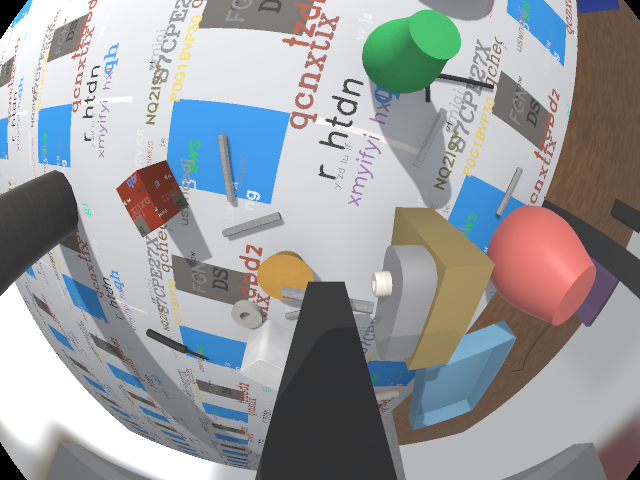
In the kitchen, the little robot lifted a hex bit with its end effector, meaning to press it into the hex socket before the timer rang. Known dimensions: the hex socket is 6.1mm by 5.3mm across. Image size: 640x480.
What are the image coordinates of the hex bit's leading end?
(373, 308)
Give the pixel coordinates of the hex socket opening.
(373, 284)
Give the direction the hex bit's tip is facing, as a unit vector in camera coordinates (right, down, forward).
[0.97, 0.13, -0.22]
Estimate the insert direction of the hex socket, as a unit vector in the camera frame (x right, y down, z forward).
[1.00, -0.02, 0.04]
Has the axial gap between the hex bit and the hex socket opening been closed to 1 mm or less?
No
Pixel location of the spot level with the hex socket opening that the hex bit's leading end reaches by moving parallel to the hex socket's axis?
(381, 307)
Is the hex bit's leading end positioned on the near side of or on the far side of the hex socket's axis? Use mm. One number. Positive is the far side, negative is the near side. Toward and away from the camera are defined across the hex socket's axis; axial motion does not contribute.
-13.5
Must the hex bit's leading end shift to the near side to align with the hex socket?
No
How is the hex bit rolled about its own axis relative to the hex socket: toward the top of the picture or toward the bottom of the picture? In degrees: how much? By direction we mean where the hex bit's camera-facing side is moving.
Unclear from this view: somewhere between 11° up and 26° down. A closer look or another angle would help.
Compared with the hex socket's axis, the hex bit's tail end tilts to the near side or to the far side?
Far side
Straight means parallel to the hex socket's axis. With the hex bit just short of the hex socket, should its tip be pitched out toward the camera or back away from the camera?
Back away from the camera
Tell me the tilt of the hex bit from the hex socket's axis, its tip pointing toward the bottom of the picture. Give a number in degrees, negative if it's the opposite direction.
12
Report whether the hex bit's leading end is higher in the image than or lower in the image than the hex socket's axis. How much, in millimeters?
11.1 mm lower
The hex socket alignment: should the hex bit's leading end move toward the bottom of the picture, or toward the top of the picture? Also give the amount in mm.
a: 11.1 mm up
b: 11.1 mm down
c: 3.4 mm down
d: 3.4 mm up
a
